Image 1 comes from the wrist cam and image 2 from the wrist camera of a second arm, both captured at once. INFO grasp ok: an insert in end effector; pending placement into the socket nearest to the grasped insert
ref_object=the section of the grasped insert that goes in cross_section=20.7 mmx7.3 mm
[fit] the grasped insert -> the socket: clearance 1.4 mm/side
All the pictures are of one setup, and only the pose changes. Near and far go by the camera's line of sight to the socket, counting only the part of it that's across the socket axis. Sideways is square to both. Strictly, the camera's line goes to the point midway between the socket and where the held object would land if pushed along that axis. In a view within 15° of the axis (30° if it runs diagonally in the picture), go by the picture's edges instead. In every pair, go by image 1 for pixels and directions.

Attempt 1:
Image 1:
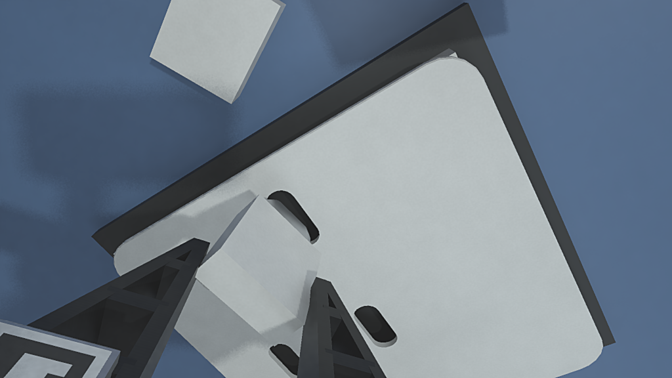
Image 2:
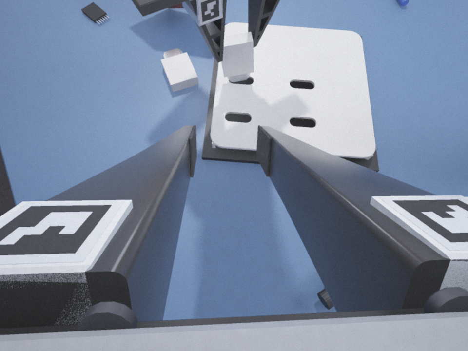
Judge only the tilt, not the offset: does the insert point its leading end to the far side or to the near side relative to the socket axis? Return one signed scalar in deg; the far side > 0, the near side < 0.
+4

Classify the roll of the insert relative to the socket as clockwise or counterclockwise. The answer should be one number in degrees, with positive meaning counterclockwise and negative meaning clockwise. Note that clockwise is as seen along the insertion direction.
+12

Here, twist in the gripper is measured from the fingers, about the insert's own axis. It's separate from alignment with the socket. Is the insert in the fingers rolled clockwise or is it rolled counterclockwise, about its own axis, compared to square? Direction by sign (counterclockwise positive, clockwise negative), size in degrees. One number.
-24

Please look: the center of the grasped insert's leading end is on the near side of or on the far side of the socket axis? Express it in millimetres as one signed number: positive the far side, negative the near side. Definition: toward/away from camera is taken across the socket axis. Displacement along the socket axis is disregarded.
-0.8

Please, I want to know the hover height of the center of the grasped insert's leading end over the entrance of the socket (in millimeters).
2.4 mm

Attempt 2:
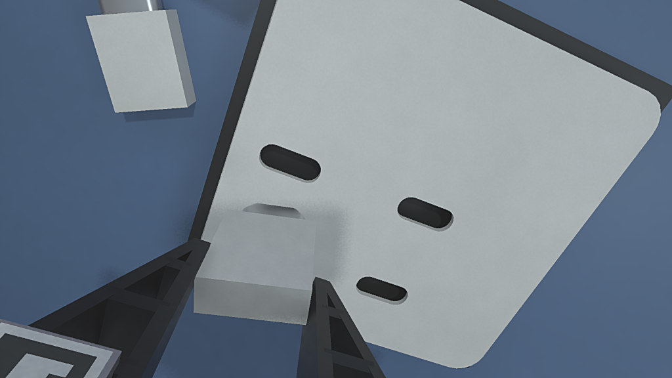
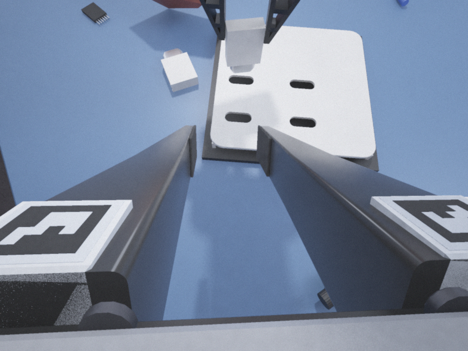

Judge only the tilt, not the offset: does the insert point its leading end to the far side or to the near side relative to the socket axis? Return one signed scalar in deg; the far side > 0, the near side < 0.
0

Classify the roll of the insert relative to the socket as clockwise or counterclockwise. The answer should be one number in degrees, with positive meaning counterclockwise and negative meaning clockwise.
+13

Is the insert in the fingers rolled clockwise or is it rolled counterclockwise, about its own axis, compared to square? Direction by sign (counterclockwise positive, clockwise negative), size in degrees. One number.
+13

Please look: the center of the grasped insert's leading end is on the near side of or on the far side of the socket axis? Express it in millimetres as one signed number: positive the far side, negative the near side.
+9.1

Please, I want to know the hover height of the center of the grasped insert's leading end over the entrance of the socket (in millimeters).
22.9 mm

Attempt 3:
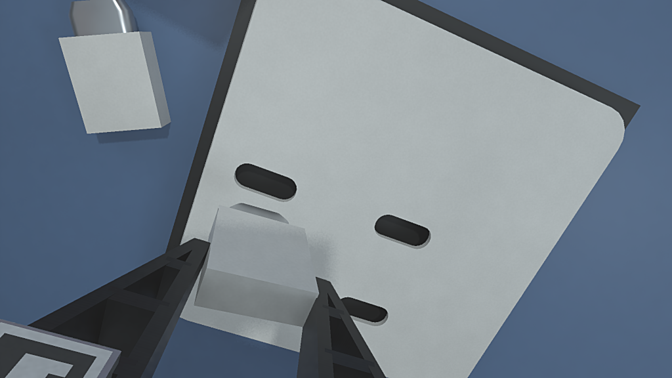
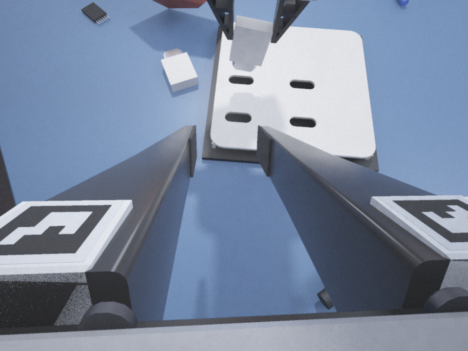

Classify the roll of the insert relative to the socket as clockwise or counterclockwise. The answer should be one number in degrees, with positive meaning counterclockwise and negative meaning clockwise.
0

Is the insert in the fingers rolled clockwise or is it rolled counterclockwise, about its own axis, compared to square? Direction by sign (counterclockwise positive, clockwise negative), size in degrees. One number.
0

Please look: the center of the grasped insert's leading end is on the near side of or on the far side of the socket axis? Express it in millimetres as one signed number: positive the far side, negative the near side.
+4.3

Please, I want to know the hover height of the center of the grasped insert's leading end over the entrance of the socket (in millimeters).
19.6 mm

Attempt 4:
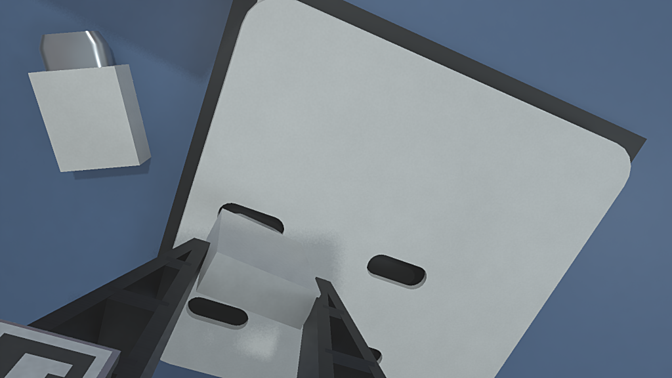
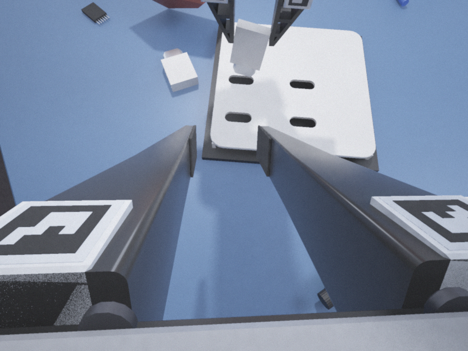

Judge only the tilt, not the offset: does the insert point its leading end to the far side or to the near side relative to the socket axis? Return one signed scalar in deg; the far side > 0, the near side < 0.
+9

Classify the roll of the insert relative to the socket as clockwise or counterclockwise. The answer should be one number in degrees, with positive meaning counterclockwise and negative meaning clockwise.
-8

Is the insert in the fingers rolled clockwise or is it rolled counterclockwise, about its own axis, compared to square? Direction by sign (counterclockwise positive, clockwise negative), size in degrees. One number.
-8

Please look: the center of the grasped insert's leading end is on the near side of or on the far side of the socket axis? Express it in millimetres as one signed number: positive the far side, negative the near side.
-1.8

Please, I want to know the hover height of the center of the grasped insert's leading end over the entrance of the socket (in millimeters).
7.2 mm

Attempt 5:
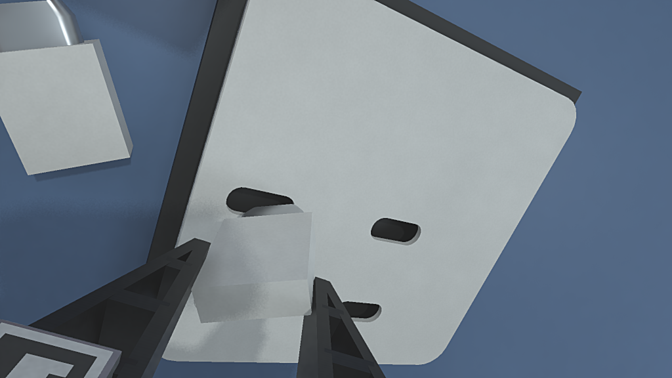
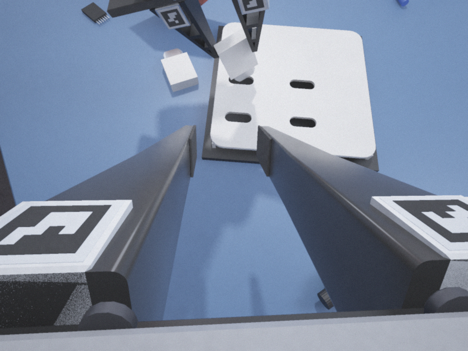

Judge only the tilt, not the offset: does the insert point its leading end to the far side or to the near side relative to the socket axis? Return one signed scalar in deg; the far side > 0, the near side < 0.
+7

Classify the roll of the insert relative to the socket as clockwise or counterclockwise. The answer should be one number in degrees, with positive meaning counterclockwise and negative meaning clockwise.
+27

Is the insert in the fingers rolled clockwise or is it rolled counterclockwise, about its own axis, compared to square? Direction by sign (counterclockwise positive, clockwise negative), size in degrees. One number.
+27

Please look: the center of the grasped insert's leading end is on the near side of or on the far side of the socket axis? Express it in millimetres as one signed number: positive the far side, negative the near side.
+1.7

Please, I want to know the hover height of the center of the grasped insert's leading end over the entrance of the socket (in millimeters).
5.4 mm

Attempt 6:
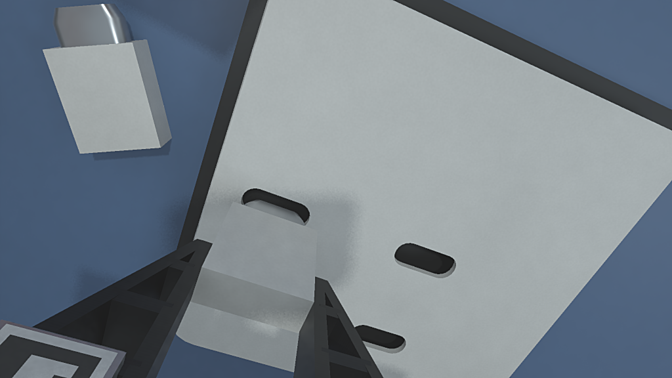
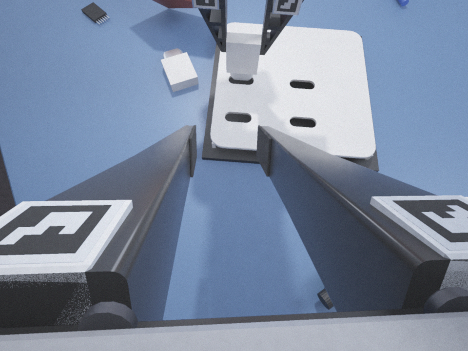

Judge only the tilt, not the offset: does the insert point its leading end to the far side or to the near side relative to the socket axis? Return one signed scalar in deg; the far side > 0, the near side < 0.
0

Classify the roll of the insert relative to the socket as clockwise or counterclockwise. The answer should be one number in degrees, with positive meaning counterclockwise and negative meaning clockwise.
0

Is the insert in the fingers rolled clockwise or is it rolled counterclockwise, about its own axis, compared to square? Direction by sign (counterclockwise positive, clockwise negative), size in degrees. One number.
0

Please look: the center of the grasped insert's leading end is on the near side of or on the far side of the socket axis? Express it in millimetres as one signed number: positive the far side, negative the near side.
0.0

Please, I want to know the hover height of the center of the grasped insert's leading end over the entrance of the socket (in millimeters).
3.1 mm
